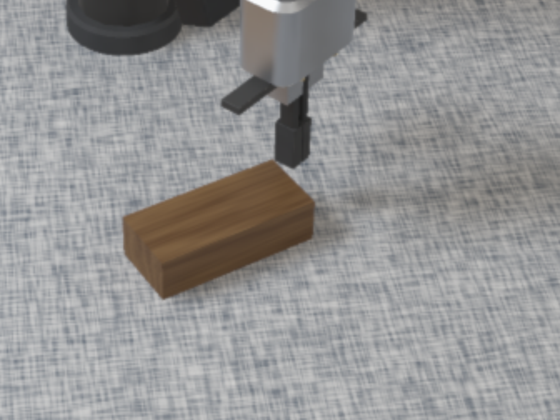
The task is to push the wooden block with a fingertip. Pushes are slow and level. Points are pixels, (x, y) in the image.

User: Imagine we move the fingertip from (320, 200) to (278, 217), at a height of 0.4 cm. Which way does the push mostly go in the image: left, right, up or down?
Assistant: left

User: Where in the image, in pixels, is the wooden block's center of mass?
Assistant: (219, 227)

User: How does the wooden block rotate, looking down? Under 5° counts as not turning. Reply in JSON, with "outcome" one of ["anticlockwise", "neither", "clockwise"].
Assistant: {"outcome": "neither"}
